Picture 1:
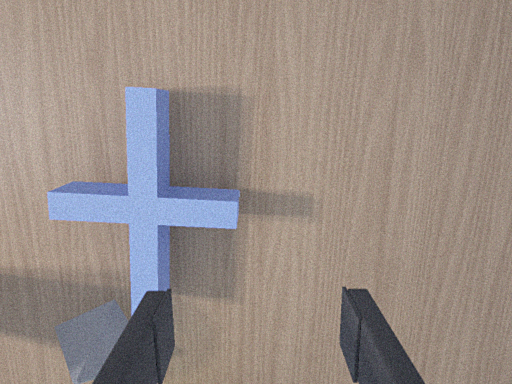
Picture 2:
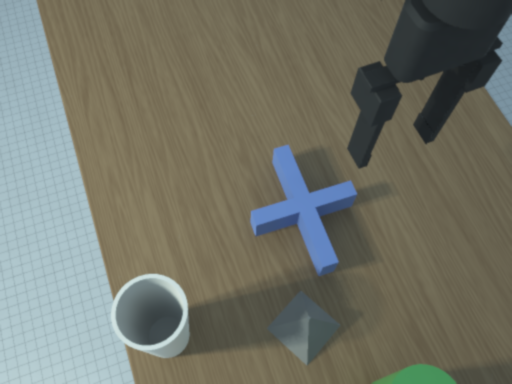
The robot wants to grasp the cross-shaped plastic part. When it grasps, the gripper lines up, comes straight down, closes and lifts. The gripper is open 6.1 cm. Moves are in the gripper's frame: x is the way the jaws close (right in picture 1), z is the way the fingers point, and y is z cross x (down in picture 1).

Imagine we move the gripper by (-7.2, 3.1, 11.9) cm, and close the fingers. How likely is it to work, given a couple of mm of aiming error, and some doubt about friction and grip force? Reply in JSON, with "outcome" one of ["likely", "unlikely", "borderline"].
{"outcome": "likely"}

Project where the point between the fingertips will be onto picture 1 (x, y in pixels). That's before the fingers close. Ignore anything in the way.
(153, 261)

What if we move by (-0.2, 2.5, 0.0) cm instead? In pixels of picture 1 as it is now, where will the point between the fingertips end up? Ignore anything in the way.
(252, 374)

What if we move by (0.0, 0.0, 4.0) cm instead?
(256, 268)

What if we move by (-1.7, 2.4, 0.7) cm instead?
(216, 362)

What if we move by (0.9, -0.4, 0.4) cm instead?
(281, 299)

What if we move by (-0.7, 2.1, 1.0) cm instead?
(239, 349)

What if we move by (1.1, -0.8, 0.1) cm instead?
(285, 294)

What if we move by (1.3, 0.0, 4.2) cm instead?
(283, 266)

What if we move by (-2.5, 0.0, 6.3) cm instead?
(208, 250)
